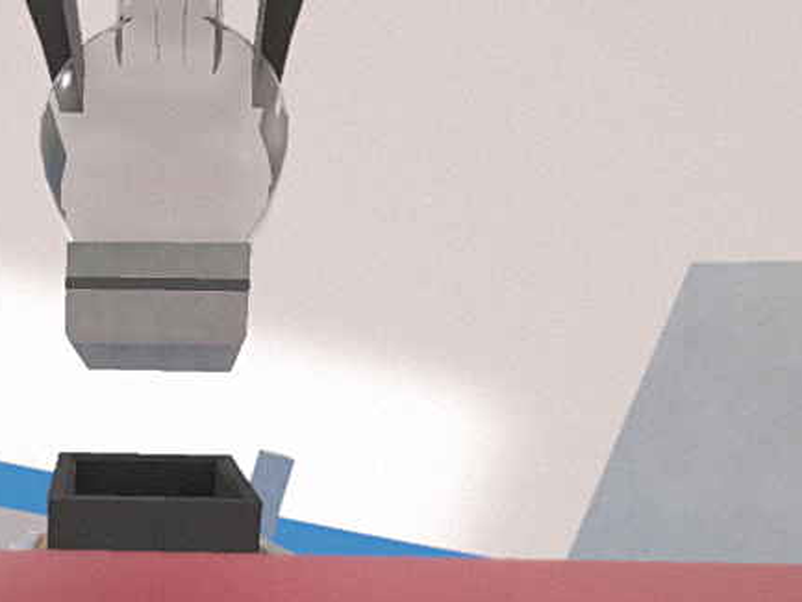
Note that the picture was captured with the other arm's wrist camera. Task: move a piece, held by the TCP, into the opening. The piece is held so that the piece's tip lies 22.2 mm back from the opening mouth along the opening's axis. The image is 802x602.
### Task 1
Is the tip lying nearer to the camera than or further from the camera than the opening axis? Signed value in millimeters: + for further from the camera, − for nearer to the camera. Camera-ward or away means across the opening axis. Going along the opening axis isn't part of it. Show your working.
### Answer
Tip at (156, 359), opening at (149, 474)
Gap along the axis ≈ 22.2 mm
Pushed straight in, it lands at (151, 481)
Its miss has a component of 7.3 px nearer to the camera
Scale that way ≈ 1.33 px/mm
Offset = 7.3 / 1.33 = 5.5 mm
Final answer: -5.5

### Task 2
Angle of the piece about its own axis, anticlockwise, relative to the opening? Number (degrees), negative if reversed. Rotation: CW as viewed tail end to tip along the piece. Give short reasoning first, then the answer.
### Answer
Across its tip, its midline runs from (79, 357) to (235, 360)
Matched to the opening, that would run from (78, 356) to (234, 362)
So it's rolled about 6° clockwise
Final answer: -6

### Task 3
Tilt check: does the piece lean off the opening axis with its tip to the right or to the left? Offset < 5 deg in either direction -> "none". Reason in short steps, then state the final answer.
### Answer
Tip at (156, 359)
50 mm back along its center line: (168, 65)
If it were straight, that would be at (169, 30)
The difference has a component of 0.2 px to the left
At about 6.12 px/mm, that's 0.2 / 6.12 = 0.0 mm
Its tail end leans asin(0.0 / 50) = 0° that way
Final answer: none

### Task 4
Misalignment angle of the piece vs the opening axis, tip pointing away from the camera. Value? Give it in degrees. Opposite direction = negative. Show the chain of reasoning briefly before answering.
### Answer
If it were straight, the piece would be seen about 84° from end-on
It's seen about 100° from end-on
Its tail end leans 100 - 84 = 16° further from the camera, so its tip points nearer to the camera
Final answer: -16
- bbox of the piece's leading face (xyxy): [68, 342, 241, 373]
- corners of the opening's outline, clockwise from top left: (75, 455), (216, 457), (238, 496), (69, 493)
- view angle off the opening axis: 76 deg
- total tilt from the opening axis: 16 deg
